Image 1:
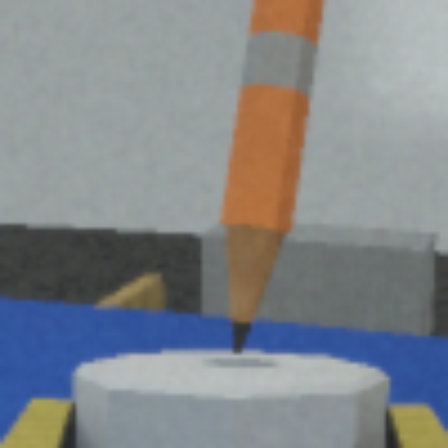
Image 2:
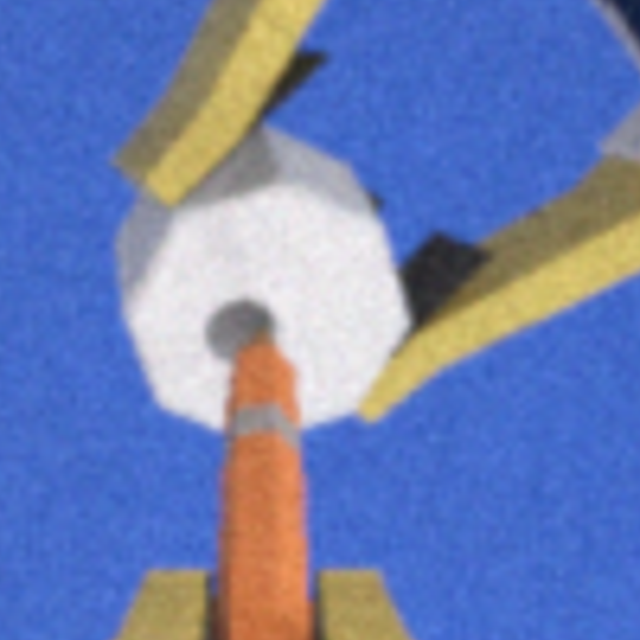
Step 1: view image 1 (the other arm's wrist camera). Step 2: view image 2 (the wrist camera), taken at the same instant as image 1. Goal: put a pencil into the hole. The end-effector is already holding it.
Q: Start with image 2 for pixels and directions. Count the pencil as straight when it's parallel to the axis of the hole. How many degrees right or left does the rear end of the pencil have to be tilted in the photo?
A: 6.5° right.
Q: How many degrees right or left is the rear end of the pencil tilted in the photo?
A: 6.5° left.
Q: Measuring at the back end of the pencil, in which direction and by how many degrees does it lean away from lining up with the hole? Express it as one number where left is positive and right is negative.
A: +6.5°
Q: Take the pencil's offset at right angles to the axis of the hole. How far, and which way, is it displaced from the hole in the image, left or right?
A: 3.4 mm right
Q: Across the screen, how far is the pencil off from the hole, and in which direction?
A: 3.4 mm to the right
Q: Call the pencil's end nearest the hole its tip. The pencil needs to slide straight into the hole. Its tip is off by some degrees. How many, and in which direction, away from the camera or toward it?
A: 5.2 degrees, away from the camera.
